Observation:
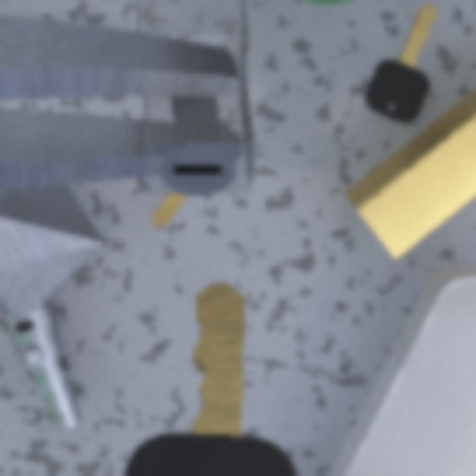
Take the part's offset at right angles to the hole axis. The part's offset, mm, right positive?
3 mm
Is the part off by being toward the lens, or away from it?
Away from the lens, 3 mm.
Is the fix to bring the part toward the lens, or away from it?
Toward the lens, 3 mm.
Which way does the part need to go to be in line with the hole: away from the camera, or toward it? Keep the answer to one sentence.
It needs to go toward the camera.
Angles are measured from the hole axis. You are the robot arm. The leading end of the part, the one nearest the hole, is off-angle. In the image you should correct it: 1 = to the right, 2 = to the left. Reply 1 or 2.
2
